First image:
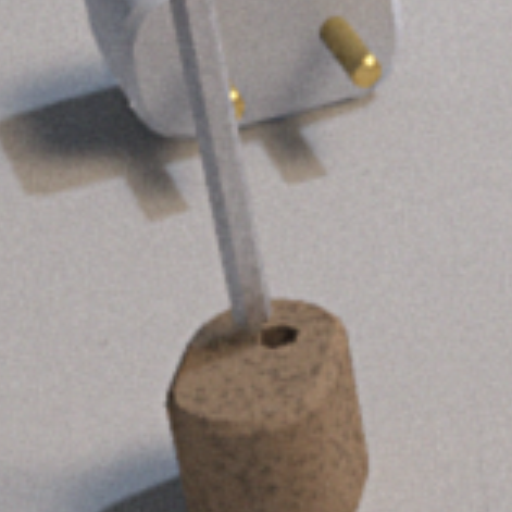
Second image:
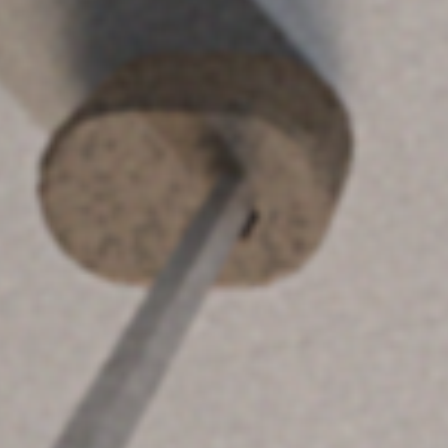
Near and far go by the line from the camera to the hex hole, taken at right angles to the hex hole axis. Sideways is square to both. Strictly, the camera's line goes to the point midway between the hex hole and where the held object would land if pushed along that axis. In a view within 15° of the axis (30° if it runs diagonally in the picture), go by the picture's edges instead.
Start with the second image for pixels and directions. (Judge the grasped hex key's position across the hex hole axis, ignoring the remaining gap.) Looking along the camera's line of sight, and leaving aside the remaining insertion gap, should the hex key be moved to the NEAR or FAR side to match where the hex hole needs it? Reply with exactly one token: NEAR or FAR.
FAR
